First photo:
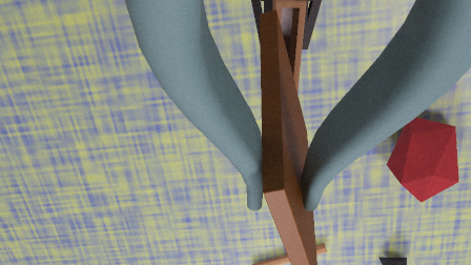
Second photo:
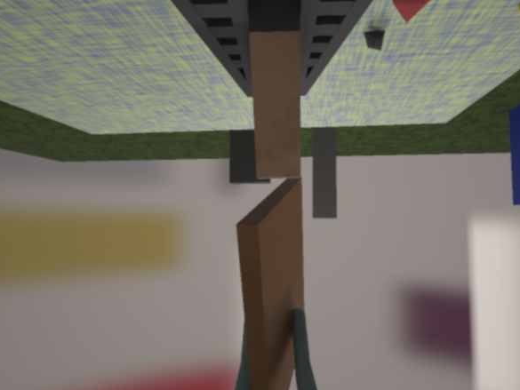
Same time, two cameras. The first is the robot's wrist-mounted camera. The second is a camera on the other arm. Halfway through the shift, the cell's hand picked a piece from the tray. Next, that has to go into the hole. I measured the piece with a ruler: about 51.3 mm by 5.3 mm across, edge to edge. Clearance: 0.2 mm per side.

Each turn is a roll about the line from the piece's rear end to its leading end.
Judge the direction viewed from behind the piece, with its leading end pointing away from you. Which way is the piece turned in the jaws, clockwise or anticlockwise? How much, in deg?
Anticlockwise, 16°

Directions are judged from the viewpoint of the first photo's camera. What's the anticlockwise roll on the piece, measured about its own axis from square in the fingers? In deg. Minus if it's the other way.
16

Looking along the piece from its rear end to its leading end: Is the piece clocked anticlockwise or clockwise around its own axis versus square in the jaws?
Anticlockwise

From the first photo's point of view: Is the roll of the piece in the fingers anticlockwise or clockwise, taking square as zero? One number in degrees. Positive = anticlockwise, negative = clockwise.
16

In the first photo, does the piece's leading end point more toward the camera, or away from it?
Away
